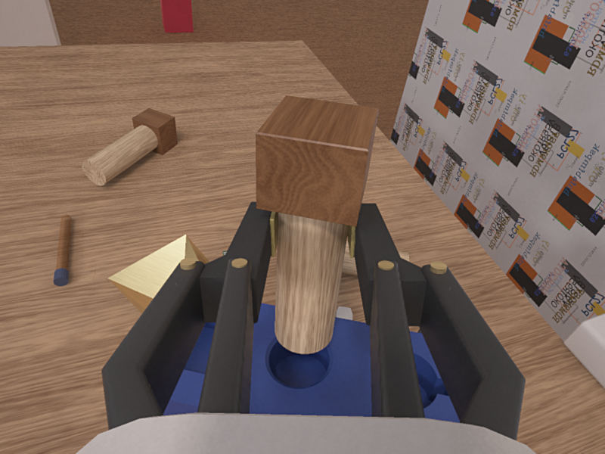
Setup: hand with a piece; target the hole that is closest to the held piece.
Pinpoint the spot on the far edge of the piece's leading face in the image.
(303, 307)

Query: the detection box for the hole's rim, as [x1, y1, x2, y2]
[268, 331, 329, 385]

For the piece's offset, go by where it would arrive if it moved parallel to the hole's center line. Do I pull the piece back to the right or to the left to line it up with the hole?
left

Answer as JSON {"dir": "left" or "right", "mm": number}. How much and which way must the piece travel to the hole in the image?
{"dir": "left", "mm": 3}

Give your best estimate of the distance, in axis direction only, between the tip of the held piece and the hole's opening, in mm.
15 mm

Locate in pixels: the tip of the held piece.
(303, 329)

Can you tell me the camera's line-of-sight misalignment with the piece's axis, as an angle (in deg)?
39.7 degrees

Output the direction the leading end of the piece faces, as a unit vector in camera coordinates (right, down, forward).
[-0.06, 0.80, 0.60]

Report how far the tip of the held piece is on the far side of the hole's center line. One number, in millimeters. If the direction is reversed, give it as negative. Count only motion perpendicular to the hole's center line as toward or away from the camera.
+6

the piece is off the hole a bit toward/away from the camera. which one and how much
away, 6 mm

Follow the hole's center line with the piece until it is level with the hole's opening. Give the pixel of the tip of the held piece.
(303, 346)

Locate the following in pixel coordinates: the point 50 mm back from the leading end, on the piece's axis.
(310, 253)

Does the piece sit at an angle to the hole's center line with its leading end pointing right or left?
Left

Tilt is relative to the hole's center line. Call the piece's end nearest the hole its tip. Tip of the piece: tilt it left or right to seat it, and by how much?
Right by 3.6°

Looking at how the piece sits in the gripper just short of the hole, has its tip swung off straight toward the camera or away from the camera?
Its tip has swung 4.5° toward the camera.

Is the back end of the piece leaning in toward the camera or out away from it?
away

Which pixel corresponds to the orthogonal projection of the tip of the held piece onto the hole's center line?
(298, 339)

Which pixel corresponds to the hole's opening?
(299, 356)
